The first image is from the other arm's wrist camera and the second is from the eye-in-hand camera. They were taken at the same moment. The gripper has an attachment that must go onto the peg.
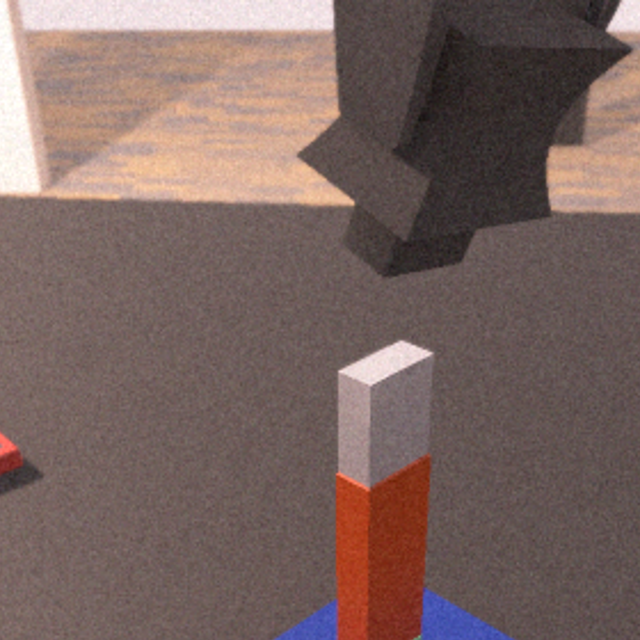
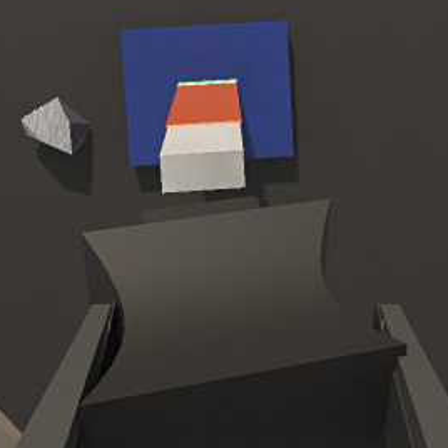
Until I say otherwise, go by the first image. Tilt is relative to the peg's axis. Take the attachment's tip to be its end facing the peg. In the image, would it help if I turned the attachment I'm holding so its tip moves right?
Yes

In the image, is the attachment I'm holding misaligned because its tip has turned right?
No

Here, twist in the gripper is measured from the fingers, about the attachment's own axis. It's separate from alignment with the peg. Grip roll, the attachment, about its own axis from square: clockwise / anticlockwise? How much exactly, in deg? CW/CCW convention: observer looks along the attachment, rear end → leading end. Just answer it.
clockwise, 0.3°

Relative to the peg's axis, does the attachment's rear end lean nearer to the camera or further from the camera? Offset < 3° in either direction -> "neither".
nearer

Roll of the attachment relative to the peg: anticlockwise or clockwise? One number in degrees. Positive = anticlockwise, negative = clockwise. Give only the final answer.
-1.2

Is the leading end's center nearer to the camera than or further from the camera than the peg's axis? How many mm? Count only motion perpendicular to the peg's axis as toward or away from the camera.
nearer, 2.7 mm

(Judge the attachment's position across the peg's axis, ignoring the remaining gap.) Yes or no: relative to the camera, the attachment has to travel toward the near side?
No
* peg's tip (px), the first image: [386, 362]
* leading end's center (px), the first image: [402, 253]
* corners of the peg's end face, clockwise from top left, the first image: [337, 371], [401, 340], [433, 353], [370, 385]
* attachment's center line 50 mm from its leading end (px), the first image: [497, 16]
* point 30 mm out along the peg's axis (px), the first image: [389, 238]
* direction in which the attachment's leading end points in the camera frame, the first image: [-0.29, 0.69, 0.66]
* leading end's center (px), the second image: [200, 228]
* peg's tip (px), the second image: [202, 171]
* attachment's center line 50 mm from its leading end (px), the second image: [248, 438]
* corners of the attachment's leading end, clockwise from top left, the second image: [139, 210], [258, 194], [257, 245], [143, 262]
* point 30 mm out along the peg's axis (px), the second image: [199, 215]
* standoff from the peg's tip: 27.8 mm
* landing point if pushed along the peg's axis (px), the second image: [203, 185]
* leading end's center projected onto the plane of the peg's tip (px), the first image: [398, 367]

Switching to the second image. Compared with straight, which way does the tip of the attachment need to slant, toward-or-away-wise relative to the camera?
Away from the camera

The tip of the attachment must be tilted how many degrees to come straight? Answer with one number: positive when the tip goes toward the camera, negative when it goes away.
-16.2°
